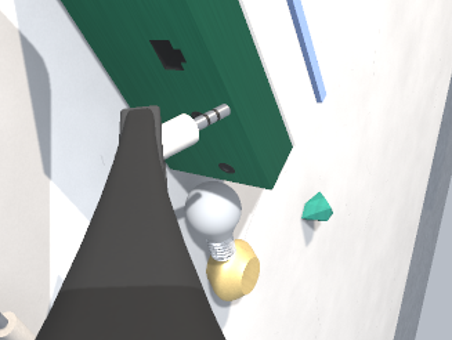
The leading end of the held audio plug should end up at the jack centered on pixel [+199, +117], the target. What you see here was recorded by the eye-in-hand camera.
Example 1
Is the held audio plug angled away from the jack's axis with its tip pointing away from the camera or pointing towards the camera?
Away
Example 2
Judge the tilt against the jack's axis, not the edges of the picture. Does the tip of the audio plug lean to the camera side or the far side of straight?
It leans to the far side, by 8°.
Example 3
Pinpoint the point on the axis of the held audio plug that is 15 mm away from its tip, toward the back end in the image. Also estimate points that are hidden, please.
(185, 130)
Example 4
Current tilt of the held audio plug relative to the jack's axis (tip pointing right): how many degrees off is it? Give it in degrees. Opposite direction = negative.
28
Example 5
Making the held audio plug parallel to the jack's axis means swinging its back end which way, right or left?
Right
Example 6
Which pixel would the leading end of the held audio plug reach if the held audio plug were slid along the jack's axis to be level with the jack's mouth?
(237, 90)
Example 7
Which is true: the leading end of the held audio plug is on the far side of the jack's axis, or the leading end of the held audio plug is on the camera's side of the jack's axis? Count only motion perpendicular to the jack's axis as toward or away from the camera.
Camera's side
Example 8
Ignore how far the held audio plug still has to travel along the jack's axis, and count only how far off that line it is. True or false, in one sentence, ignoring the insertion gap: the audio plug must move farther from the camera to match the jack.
True, it must move farther from the camera.
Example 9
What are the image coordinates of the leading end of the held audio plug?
(227, 108)
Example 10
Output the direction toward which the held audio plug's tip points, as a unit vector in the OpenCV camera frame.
[0.83, -0.43, 0.35]
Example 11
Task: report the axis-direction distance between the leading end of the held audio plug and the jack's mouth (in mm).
7.0
